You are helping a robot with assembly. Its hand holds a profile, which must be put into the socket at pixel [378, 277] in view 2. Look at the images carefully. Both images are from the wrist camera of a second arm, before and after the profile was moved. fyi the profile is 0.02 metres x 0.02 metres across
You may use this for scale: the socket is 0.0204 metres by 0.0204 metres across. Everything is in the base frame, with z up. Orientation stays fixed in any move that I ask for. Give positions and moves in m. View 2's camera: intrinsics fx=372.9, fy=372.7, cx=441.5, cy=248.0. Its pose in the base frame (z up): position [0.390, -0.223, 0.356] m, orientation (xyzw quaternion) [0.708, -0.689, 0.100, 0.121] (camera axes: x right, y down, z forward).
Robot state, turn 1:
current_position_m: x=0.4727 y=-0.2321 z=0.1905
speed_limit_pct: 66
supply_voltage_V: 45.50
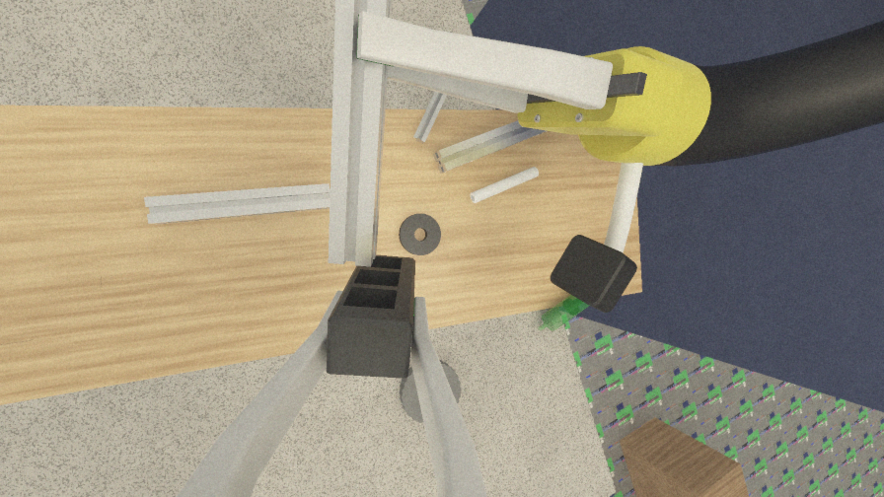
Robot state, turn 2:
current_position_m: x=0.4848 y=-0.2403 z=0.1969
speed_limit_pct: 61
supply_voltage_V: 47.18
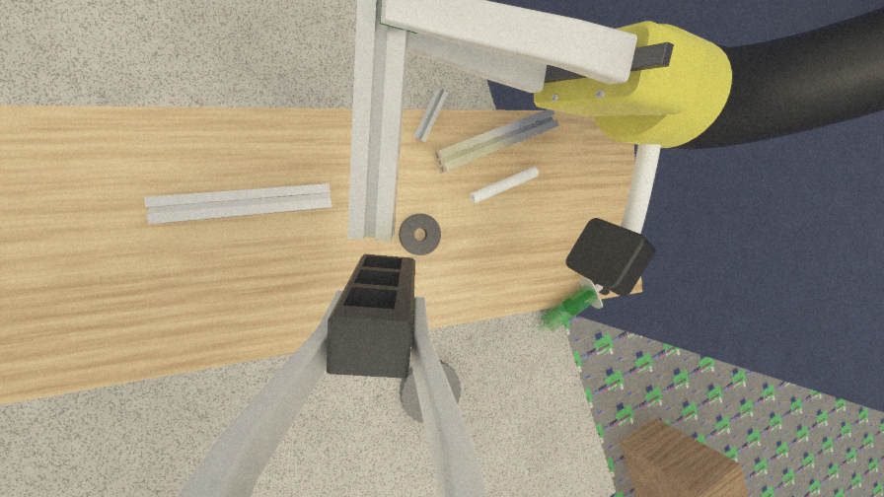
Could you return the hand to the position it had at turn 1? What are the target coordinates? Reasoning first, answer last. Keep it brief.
Now at x=0.4848 y=-0.2403 z=0.1969
Move by x=-0.0121 y=0.0082 z=-0.0064
x: 0.4848 - 0.0121 = 0.4727
y: -0.2403 + 0.0082 = -0.2321
z: 0.1969 - 0.0064 = 0.1905
Final answer: x=0.4727 y=-0.2321 z=0.1905
